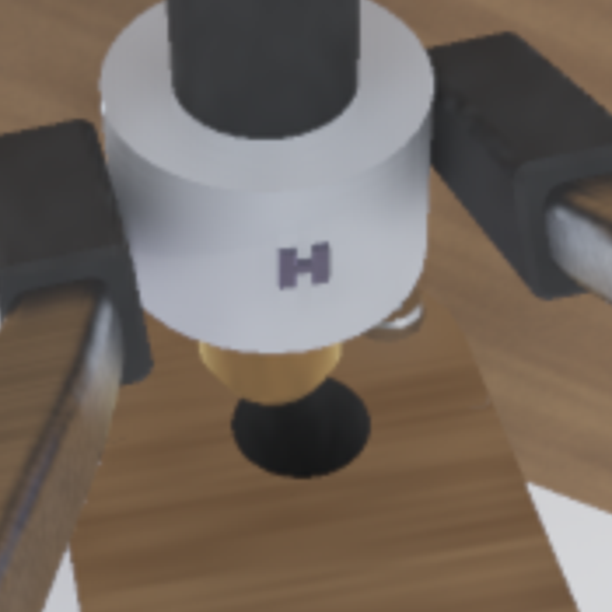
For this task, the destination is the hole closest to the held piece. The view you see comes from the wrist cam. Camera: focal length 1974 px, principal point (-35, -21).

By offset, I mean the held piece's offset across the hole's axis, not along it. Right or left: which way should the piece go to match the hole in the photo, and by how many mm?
Right, 2.0 mm

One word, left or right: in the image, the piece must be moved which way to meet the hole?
right

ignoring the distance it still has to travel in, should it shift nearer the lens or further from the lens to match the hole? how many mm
further from the lens, 3.7 mm

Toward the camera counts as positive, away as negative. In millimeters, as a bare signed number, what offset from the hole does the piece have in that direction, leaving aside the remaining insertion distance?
3.7

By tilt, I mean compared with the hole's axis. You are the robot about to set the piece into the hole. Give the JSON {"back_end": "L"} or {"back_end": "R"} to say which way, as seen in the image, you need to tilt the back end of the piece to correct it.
{"back_end": "L"}

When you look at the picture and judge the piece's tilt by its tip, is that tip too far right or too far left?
The tip is too far left.
